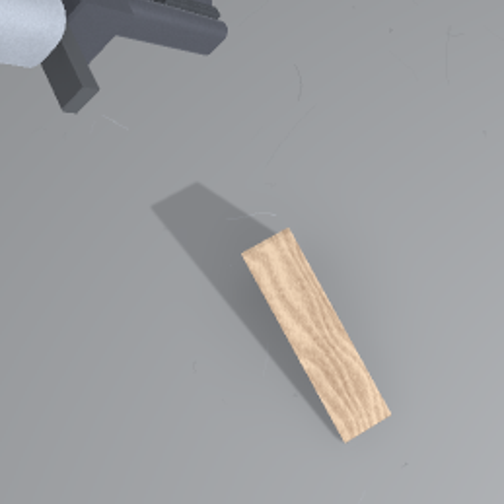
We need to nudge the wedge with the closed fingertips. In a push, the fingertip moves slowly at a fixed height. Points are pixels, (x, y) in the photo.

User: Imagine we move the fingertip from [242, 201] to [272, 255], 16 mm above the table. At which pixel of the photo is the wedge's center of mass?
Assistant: [304, 312]

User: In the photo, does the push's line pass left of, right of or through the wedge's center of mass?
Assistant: Through it

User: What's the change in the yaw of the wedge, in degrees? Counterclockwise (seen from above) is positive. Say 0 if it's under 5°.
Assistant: 0
